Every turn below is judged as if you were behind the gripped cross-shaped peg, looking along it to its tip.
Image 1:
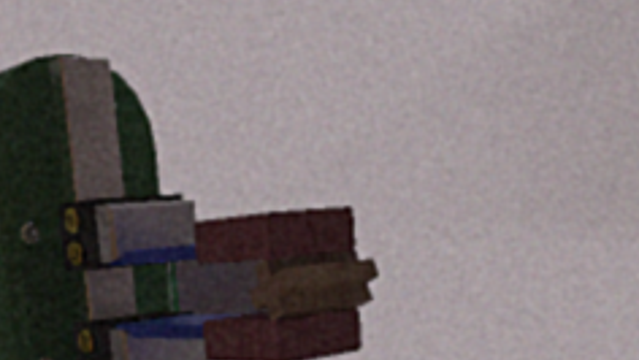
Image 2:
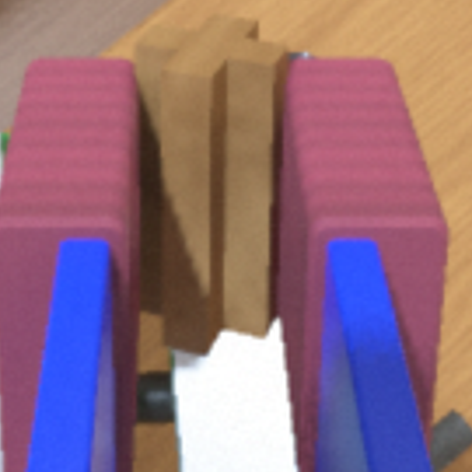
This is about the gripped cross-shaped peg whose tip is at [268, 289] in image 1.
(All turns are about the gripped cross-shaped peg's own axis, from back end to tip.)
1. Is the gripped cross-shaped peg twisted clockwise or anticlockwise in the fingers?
clockwise
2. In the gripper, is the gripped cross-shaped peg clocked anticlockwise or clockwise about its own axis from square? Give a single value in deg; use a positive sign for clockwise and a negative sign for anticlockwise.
21
